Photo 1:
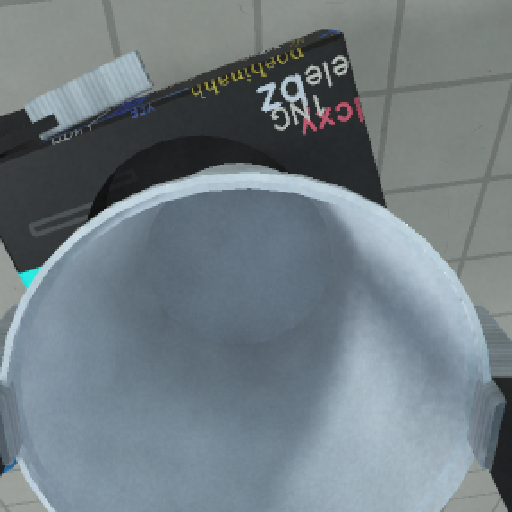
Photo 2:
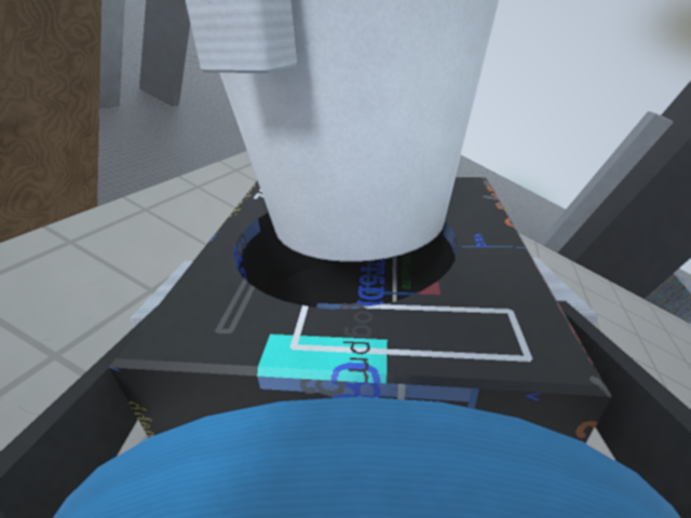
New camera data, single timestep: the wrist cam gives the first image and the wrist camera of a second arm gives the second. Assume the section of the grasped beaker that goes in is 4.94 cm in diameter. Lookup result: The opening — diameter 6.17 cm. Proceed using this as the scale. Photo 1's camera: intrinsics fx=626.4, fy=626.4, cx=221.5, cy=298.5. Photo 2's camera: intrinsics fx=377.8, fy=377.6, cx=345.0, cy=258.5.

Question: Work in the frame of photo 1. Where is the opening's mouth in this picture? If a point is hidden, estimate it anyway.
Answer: (202, 256)

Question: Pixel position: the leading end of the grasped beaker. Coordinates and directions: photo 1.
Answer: (238, 260)

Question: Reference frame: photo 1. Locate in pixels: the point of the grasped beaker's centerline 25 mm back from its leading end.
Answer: (239, 297)

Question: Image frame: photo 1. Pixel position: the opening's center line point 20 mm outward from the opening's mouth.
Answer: (197, 287)

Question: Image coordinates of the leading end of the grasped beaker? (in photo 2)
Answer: (358, 217)

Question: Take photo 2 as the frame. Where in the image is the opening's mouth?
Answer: (345, 237)

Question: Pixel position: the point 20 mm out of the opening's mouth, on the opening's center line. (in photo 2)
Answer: (342, 168)

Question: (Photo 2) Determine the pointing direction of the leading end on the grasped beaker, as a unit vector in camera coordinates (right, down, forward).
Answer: [0.06, 0.85, 0.52]

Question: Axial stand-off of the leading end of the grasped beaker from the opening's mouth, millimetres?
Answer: 1.9 mm

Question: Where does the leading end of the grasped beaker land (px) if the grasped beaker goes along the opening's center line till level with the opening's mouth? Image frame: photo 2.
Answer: (358, 222)

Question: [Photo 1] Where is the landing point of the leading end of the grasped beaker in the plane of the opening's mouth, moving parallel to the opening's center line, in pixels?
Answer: (238, 257)

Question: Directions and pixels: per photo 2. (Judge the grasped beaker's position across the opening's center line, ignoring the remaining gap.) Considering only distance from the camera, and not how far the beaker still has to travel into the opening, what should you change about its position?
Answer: Move it closer to the camera

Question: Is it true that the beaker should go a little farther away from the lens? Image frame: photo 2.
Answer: No

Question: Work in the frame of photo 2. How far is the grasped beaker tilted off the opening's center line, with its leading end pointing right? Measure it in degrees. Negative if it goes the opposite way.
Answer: 2

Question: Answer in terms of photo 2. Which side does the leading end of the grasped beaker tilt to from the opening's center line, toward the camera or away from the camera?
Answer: toward

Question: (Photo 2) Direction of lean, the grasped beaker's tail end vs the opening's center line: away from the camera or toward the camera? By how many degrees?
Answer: away, 2°

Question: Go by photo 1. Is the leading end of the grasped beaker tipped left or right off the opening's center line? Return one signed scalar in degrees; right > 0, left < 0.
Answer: -1

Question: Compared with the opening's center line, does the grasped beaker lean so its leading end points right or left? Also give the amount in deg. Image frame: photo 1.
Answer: left, 1°
